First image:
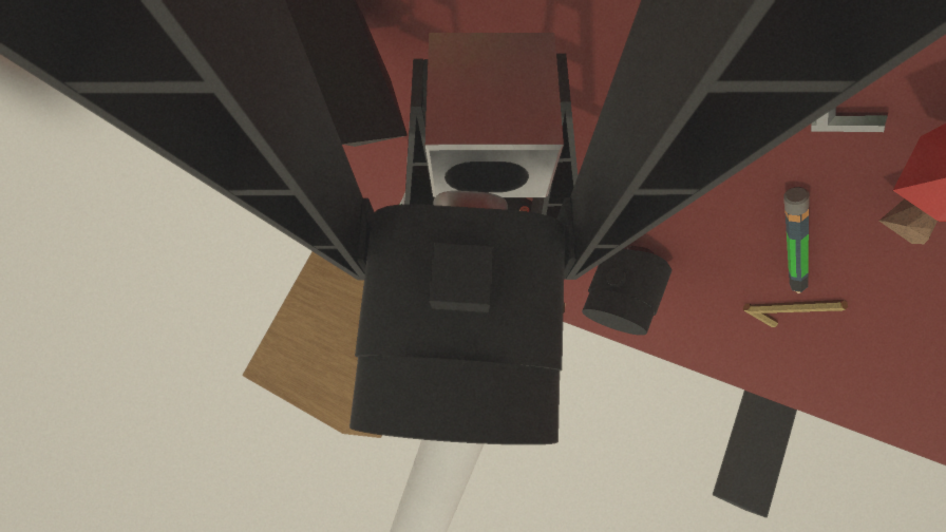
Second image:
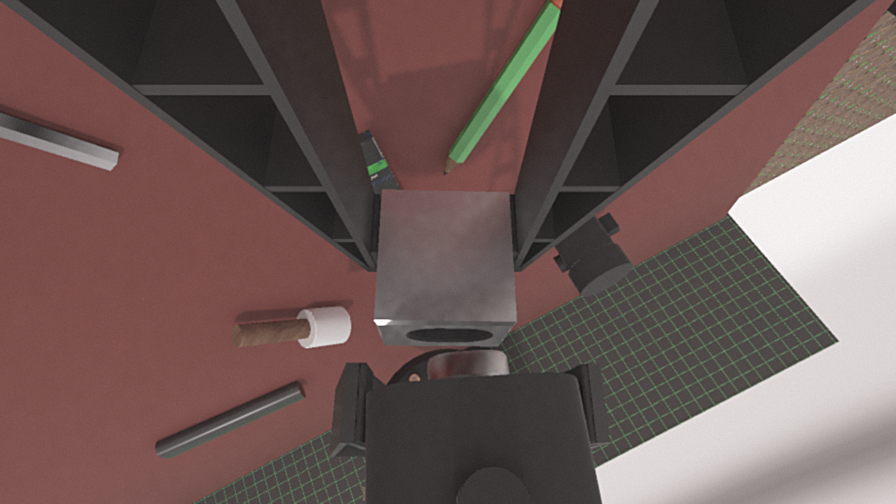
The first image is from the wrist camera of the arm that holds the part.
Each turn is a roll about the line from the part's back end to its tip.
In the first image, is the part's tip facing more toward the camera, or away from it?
Away

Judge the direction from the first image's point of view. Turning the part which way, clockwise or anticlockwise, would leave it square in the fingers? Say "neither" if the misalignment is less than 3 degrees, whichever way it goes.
neither
